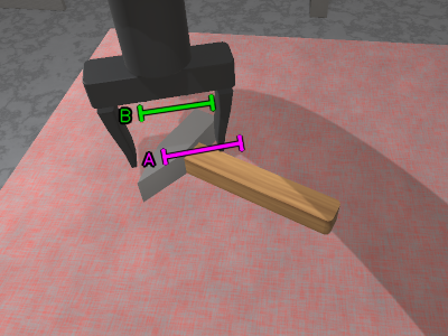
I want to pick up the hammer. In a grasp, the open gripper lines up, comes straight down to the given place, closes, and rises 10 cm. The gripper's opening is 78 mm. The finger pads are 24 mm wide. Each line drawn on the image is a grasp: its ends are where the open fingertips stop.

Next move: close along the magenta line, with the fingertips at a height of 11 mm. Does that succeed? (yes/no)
no
